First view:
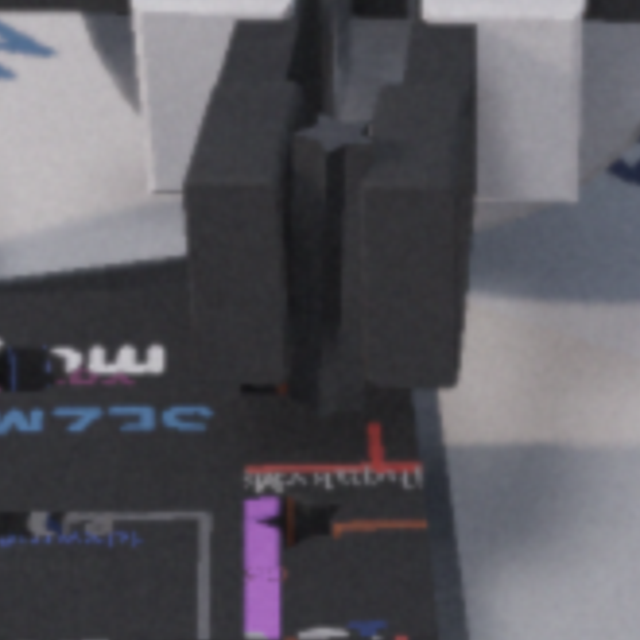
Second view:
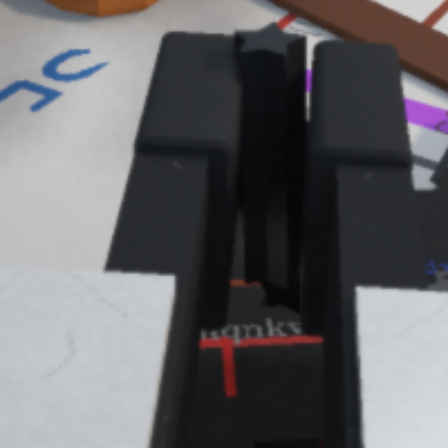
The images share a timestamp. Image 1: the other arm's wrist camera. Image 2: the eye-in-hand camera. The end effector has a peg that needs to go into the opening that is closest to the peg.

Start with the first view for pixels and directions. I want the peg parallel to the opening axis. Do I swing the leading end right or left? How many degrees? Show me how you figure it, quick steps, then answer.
Leading end at (328, 398)
20 mm back along its center line: (334, 222)
If it were straight, that would be at (327, 221)
The difference has a component of 6.4 px right
At about 10.46 px/mm, that's 6.4 / 10.46 = 0.6 mm
Its rear end leans asin(0.6 / 20) = 2° that way, so its leading end points left
Final answer: Right, 2 degrees

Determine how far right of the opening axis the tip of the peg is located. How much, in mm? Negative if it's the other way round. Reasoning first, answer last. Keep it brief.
Leading end at (328, 398), opening at (302, 518)
Gap along the axis ≈ 9.3 mm
Pushed straight in, it lands at (329, 475)
Its miss has a component of 27.1 px right
Scale that way ≈ 9.85 px/mm
Offset = 27.1 / 9.85 = 2.8 mm
Final answer: 2.8

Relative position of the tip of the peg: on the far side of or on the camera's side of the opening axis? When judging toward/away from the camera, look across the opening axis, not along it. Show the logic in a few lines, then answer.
The first view: leading end at (328, 398), opening at (302, 518)
The second view: leading end at (270, 268), opening at (287, 288)
Let g be the gap along the axis, d the offset away from the first view's camera, and s the offset to the right in the first view
s ≈ 2.7 mm
In the first view it looks 12.0 mm out along the axis: 0.82 g + 0.57 d = 12.0
In the second view it looks 2.1 mm out along the axis: 0.77 g - 0.64 d - 0.07 s = 2.1
Solving: g = 9.3 mm, d = 7.6 mm
Final answer: Far side
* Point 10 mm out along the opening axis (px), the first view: (301, 434)
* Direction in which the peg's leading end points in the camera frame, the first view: [-0.05, 0.79, 0.61]
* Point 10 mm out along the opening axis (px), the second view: (289, 222)
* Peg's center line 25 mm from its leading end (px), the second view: (268, 75)
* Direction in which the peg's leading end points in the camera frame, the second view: [0.01, 0.92, 0.39]
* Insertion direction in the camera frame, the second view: [-0.02, 0.92, 0.40]
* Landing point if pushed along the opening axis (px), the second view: (269, 332)

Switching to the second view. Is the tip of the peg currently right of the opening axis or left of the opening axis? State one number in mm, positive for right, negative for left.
-2.0

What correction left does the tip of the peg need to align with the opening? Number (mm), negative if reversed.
-2.0
